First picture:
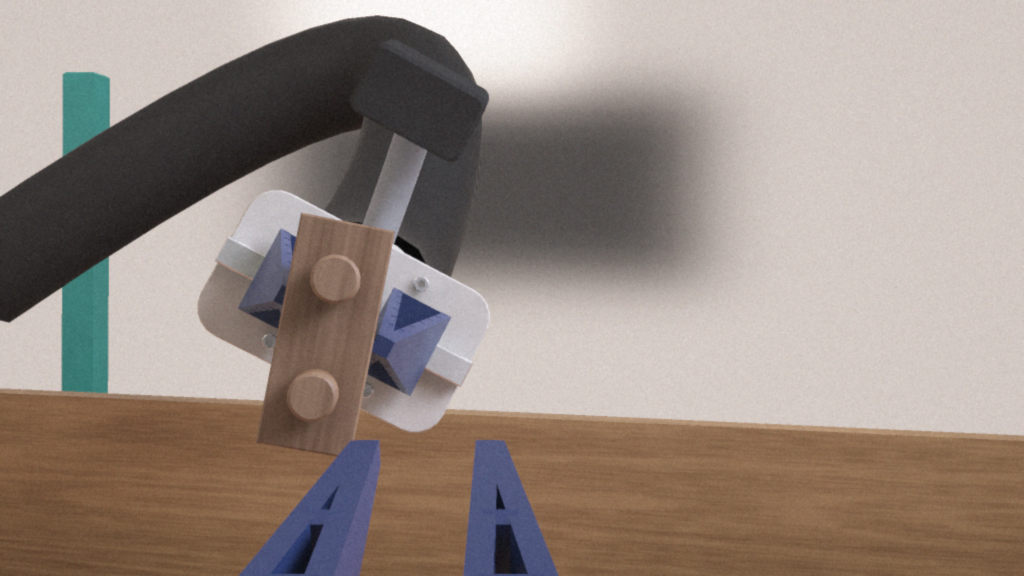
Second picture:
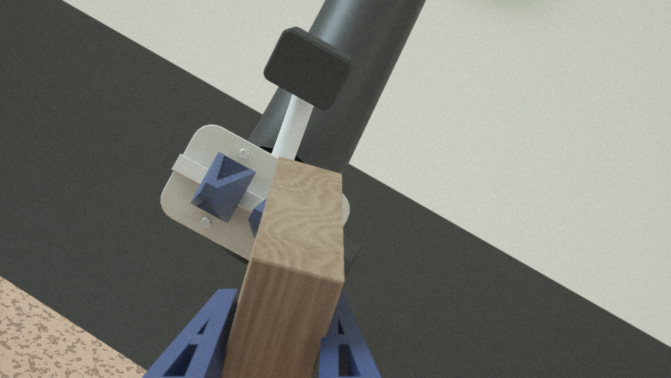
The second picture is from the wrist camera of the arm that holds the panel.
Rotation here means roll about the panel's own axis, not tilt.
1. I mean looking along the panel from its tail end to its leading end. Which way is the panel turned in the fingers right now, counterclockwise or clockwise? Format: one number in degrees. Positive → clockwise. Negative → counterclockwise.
17
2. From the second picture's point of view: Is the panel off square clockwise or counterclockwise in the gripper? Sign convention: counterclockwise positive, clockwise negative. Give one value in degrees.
-17
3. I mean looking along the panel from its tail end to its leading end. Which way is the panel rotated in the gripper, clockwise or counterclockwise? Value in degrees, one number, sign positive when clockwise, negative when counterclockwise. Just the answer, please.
17
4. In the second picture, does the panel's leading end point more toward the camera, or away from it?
Away
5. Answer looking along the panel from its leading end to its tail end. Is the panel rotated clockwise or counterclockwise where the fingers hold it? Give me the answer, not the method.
Counterclockwise
